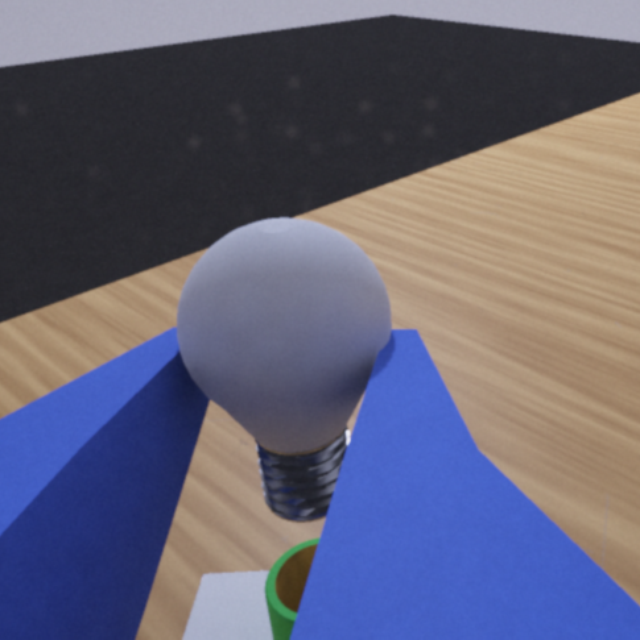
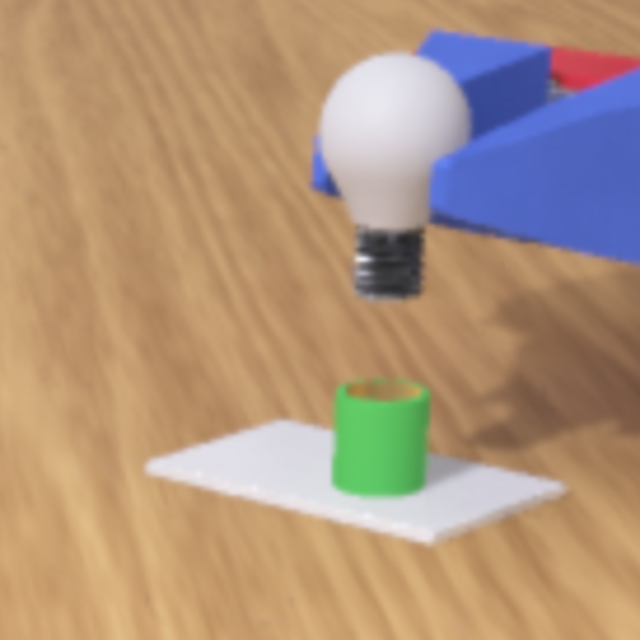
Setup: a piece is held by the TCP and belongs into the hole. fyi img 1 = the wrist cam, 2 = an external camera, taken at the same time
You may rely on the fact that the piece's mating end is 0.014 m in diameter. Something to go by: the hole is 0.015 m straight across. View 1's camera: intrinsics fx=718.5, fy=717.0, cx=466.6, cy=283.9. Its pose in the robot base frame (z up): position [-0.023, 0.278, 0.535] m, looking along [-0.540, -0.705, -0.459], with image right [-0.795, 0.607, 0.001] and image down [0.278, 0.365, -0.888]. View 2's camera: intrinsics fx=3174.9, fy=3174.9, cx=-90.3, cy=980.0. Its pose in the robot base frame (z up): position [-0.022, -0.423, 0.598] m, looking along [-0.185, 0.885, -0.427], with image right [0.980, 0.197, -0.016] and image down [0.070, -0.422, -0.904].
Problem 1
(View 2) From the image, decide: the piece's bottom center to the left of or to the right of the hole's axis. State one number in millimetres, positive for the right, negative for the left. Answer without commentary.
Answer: -0.1
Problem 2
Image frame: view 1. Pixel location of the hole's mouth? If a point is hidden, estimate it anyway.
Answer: (320, 577)
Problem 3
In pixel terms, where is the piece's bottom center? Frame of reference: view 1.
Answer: (310, 492)
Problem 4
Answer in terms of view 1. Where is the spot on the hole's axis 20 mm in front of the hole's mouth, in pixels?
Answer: (308, 487)
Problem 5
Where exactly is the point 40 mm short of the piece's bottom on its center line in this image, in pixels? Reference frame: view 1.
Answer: (280, 262)
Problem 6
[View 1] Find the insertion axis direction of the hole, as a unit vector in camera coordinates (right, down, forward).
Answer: [0.00, 0.89, 0.46]
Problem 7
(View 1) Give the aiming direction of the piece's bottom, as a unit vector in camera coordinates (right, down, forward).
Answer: [0.00, 0.89, 0.46]
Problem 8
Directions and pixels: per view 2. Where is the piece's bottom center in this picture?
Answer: (387, 294)
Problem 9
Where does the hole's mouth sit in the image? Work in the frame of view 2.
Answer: (383, 390)
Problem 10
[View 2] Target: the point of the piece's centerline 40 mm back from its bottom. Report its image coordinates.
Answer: (397, 82)
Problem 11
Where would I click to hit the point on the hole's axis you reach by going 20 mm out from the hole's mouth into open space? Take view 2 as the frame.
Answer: (387, 289)
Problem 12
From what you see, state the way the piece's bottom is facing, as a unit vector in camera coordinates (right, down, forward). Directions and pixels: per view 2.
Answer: [0.02, 0.90, 0.43]
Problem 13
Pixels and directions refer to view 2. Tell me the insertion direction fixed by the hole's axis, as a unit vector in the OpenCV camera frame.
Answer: [0.02, 0.90, 0.43]
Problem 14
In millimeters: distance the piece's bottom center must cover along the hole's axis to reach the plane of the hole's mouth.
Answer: 19.0 mm
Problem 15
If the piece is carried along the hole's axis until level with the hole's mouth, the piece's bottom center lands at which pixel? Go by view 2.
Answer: (382, 390)
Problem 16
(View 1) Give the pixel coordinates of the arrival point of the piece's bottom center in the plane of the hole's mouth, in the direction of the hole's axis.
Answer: (321, 576)
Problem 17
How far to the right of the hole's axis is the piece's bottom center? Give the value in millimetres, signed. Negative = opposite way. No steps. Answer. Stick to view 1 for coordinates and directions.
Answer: 0.1
